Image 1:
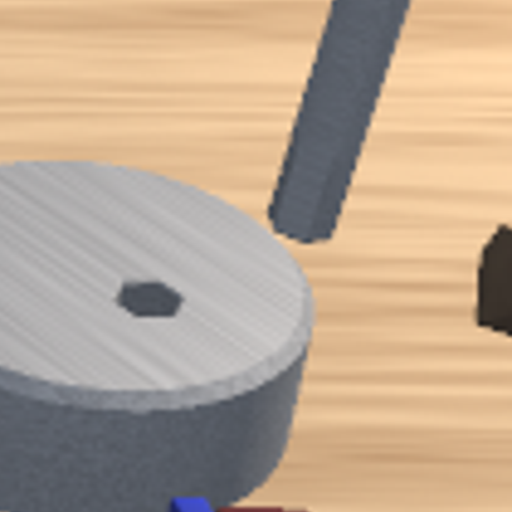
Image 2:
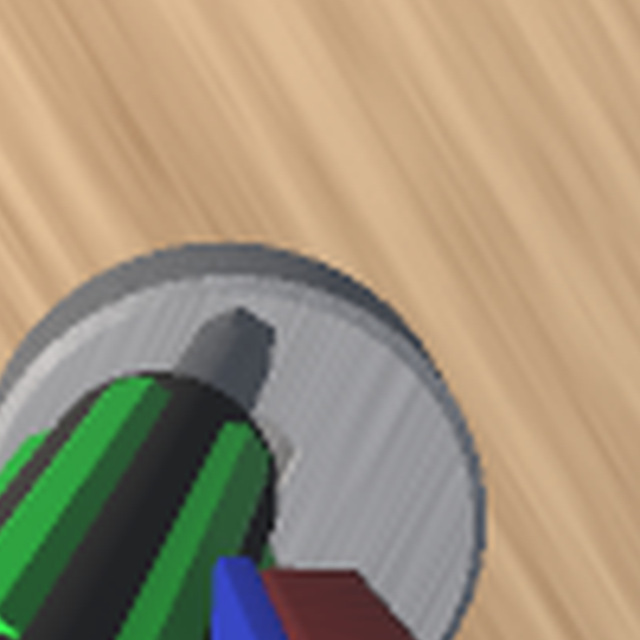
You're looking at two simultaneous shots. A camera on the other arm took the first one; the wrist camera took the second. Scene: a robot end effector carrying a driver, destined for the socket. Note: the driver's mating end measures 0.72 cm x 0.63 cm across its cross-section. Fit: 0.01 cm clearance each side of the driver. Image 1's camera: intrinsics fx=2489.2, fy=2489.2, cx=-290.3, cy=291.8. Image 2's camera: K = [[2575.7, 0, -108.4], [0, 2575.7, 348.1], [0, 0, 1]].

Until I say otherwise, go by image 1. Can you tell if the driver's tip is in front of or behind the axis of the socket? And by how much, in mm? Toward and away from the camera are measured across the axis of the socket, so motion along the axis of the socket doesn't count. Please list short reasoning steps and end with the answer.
Image 1: tip at [297, 230], socket at [147, 298]
Image 2: tip at [237, 344], socket at [255, 456]
Let g be the gap along the axis, d the offset away from image 1's camera, and s the offset to the right in image 1
s ≈ 14.0 mm
In image 1 it looks 9.6 mm out along the axis: 0.84 g + 0.54 d - 0.02 s = 9.6
In image 2 it looks 0.8 mm across the axis (right is positive): -1.0 d = 0.8
Solving: g = 12.3 mm, d = -0.8 mm
So: in front, 0.8 mm

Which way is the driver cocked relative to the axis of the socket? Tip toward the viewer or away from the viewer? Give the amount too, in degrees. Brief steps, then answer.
Tip at [297, 230]
20 mm back along its center line: [354, 54]
If it were straight, that would be at [333, 60]
The difference has a component of 12.5 px away from the viewer
At about 4.57 px/mm, that's 12.5 / 4.57 = 2.7 mm
Its tail end leans asin(2.7 / 20) = 8° that way, so its tip points toward the viewer
So: toward, 8 degrees

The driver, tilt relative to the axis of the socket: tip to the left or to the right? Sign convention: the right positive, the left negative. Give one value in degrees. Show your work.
Tip at [297, 230]
20 mm back along its center line: [354, 54]
If it were straight, that would be at [333, 60]
The difference has a component of 20.0 px to the right
At about 10.27 px/mm, that's 20.0 / 10.27 = 1.9 mm
Its tail end leans asin(1.9 / 20) = 5° that way, so its tip points to the left
So: -5

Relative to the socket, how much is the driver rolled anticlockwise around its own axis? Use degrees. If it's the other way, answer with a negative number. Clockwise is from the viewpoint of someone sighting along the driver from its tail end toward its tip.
+22
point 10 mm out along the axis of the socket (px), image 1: [161, 220]
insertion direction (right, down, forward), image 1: [-0.05, 0.83, 0.56]
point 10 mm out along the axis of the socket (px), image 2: [262, 487]
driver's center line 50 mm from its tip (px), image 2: [168, 471]
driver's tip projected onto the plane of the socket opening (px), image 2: [229, 313]
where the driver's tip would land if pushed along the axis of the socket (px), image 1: [277, 326]

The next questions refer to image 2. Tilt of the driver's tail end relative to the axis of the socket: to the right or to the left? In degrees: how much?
left, 8 degrees
